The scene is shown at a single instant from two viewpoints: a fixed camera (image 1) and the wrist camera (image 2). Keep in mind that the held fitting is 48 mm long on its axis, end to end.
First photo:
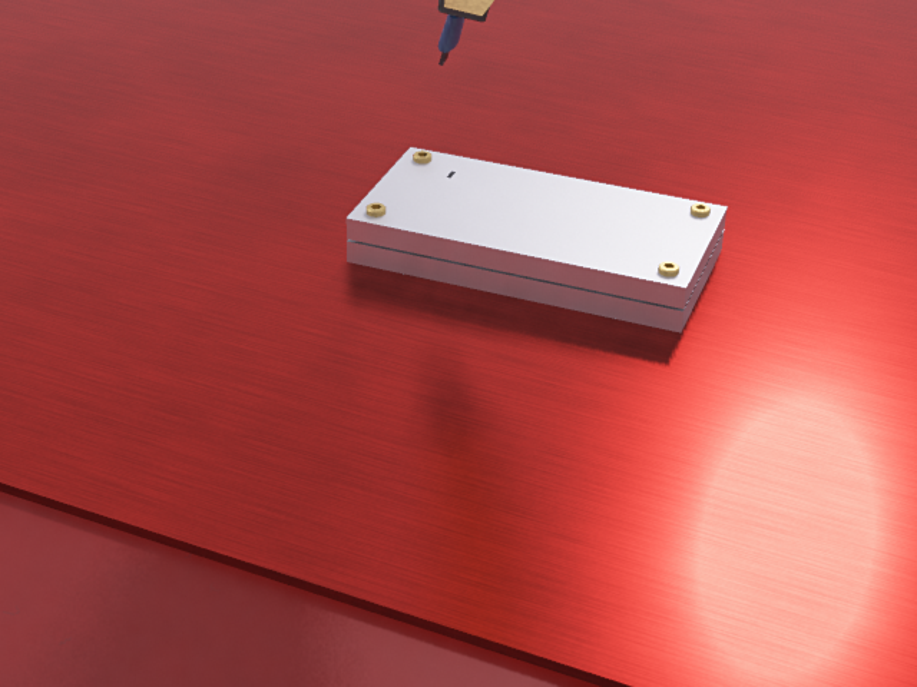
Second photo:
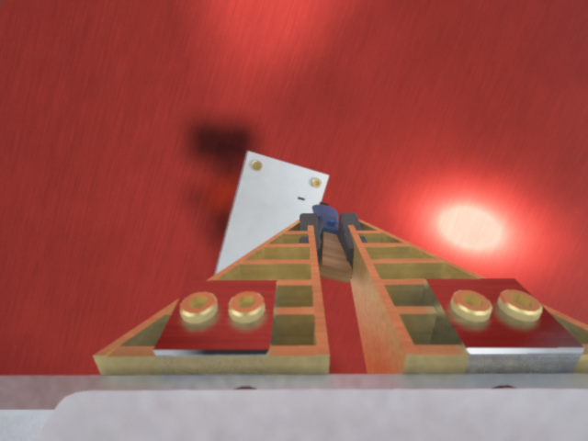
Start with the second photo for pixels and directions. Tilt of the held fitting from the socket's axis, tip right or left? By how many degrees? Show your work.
Tip at [323, 203]
30 mm back along its center line: [329, 240]
If it were straight, that would be at [351, 220]
The difference has a component of 19.3 px left
At about 2.9 px/mm, that's 19.3 / 2.9 = 6.7 mm
Its back end leans asin(6.7 / 30) = 13° that way, so its tip points right
So: 13 degrees right

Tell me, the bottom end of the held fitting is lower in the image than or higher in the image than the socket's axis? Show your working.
Tip at [323, 203], socket at [301, 198]
Gap along the axis ≈ 29.8 mm
Pushed straight in, it lands at [305, 193]
Its miss has a component of 5.6 px up in the image
Scale that way ≈ 1.95 px/mm
Offset = 5.6 / 1.95 = 2.9 mm
So: higher

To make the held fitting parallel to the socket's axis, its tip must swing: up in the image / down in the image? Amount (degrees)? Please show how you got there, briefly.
Tip at [323, 203]
30 mm back along its center line: [329, 240]
If it were straight, that would be at [351, 220]
The difference has a component of 20.4 px down in the image
At about 2.96 px/mm, that's 20.4 / 2.96 = 6.9 mm
Its back end leans asin(6.9 / 30) = 13° that way, so its tip points up in the image
So: 13 degrees down

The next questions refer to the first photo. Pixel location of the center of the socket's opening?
[451, 174]

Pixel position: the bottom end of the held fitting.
[442, 61]

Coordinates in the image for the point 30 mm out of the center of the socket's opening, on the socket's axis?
[454, 65]

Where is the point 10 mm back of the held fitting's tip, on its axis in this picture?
[452, 29]

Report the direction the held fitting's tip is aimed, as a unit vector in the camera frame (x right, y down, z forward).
[-0.24, 0.67, 0.71]

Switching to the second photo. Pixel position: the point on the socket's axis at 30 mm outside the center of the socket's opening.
[318, 210]

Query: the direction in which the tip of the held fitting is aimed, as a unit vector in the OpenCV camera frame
[0.00, -0.44, 0.90]

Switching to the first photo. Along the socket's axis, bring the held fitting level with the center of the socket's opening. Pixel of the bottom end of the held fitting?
[440, 169]
